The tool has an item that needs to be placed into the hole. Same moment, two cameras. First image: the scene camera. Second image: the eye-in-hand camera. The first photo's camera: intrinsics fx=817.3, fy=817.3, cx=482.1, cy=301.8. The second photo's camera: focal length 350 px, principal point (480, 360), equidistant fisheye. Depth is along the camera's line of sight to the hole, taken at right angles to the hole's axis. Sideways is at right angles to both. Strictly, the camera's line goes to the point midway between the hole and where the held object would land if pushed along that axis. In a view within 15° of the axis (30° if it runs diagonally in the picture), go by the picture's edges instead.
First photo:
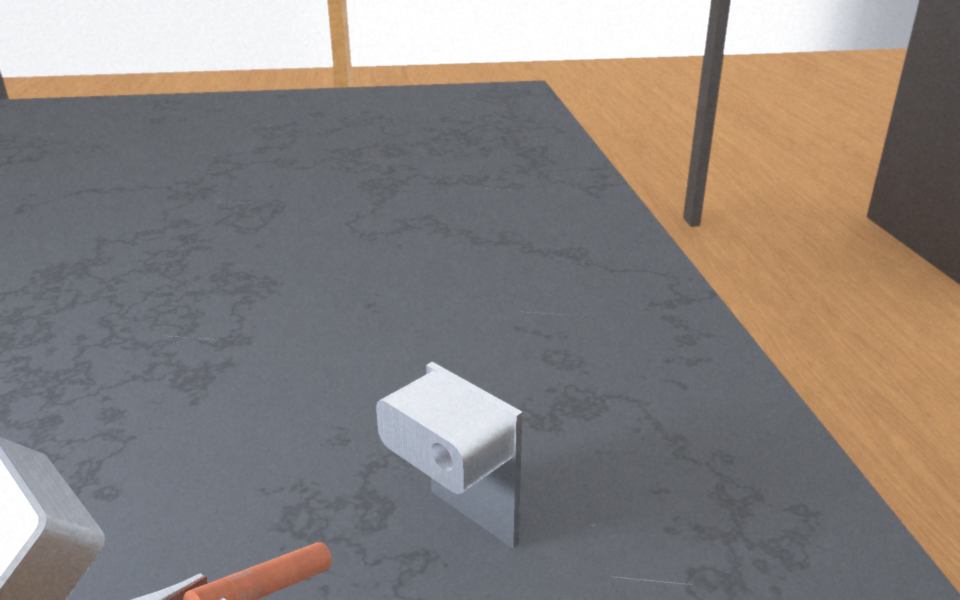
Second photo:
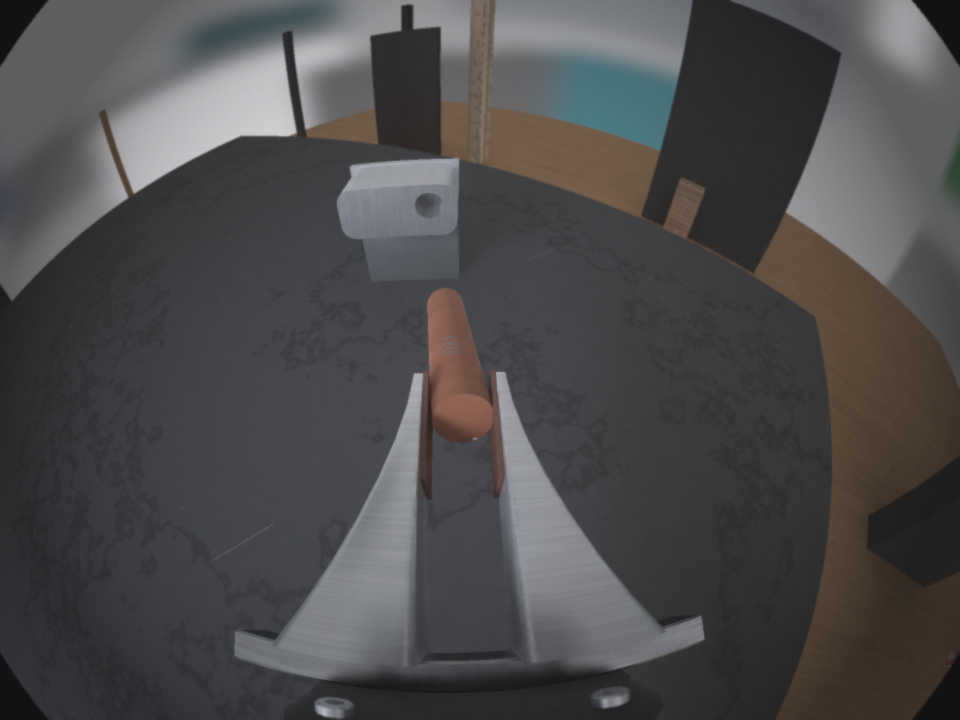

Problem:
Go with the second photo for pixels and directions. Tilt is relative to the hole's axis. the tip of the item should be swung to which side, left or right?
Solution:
right
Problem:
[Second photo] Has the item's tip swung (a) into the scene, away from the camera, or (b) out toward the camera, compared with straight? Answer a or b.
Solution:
a
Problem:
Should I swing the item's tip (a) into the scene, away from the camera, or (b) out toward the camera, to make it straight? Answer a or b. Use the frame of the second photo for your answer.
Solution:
b
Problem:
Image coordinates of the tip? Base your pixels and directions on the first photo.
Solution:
(321, 556)
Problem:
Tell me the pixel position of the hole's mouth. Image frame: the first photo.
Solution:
(441, 456)
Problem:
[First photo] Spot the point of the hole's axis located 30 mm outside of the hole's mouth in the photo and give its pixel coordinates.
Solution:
(399, 484)
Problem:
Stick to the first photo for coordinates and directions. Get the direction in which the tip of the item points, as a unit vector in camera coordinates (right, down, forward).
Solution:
[0.59, -0.04, 0.81]
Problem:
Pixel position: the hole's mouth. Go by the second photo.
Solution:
(429, 205)
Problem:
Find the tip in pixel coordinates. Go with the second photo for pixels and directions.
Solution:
(445, 304)
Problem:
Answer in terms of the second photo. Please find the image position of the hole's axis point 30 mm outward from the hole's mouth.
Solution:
(425, 231)
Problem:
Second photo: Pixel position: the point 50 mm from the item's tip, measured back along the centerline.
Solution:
(456, 375)
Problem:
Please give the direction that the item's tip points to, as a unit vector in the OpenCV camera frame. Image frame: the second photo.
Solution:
[-0.14, -0.50, 0.86]
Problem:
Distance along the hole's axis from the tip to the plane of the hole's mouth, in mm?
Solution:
86.9 mm
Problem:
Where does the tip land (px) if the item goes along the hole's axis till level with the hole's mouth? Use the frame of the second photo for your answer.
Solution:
(449, 204)
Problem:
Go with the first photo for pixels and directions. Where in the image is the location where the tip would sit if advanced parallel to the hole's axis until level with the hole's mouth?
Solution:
(457, 466)
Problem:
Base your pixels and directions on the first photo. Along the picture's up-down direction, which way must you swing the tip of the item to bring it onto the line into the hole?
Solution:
Upward
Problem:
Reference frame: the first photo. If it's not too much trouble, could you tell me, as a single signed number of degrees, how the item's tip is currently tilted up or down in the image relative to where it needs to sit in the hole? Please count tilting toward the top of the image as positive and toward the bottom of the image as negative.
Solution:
-10°
